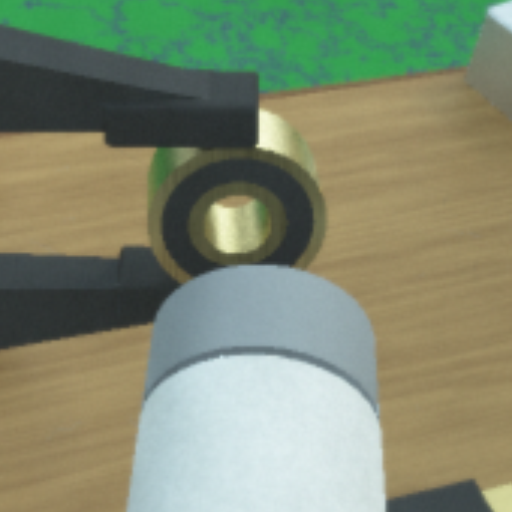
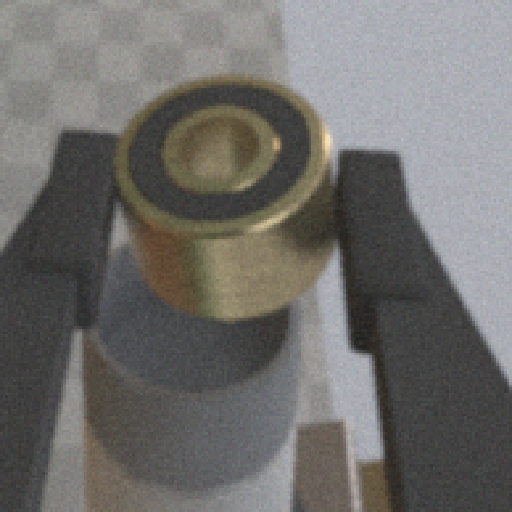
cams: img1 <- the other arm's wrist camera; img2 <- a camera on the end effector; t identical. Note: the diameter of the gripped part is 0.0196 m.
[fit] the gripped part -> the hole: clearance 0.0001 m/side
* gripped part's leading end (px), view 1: (237,225)
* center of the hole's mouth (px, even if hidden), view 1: (262,341)
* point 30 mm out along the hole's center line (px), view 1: (269,157)
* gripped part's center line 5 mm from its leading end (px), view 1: (234,201)
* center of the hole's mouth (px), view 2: (191,304)
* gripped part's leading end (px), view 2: (233,224)
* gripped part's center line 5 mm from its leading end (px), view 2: (225,185)
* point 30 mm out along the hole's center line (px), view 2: (197,46)
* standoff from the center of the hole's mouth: 13.1 mm
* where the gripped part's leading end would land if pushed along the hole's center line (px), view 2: (229,333)
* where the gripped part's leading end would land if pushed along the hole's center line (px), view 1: (231,313)

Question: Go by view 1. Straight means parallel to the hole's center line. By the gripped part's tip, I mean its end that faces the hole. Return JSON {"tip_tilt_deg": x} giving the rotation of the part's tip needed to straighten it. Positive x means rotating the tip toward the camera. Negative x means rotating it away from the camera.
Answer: {"tip_tilt_deg": -10}

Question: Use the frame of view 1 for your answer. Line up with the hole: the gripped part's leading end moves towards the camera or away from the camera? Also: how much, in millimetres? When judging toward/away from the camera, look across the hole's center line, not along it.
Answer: 3.8 mm away

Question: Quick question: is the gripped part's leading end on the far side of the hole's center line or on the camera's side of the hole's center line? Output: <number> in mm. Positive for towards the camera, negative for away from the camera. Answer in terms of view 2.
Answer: 3.2

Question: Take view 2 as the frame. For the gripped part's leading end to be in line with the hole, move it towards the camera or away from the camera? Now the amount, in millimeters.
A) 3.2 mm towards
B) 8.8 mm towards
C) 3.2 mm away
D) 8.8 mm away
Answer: C
